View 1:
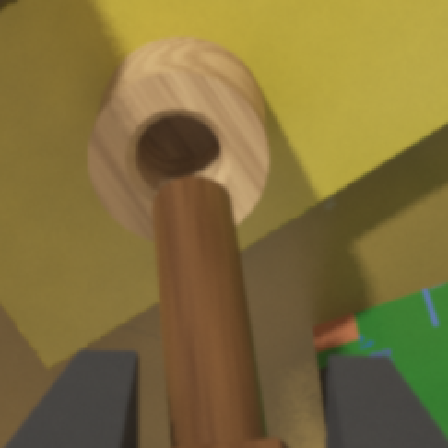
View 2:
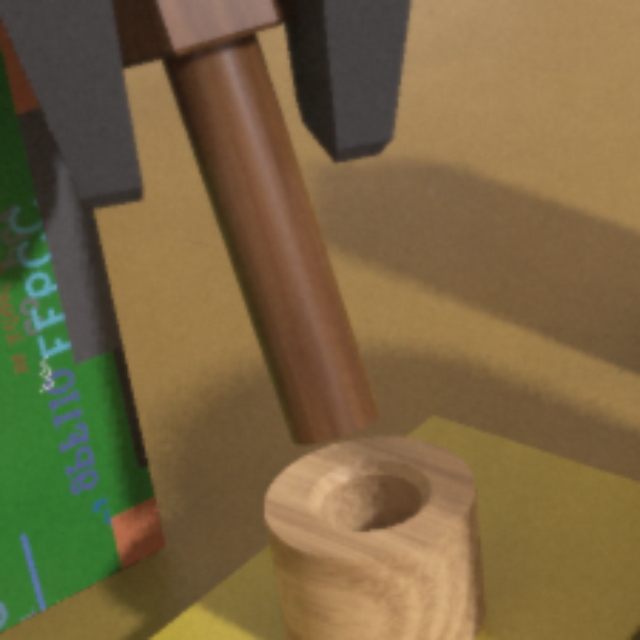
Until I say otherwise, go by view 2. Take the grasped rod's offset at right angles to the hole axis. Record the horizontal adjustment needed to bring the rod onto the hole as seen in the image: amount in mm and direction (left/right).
2 mm right

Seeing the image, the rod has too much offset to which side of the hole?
The left

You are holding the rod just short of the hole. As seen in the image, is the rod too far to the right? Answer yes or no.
No

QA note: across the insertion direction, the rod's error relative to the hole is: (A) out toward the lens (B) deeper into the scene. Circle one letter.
B

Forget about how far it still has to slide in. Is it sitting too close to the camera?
No

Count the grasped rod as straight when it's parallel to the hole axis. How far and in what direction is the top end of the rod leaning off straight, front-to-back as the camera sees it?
18° away from the camera

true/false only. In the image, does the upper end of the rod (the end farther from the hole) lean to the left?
true
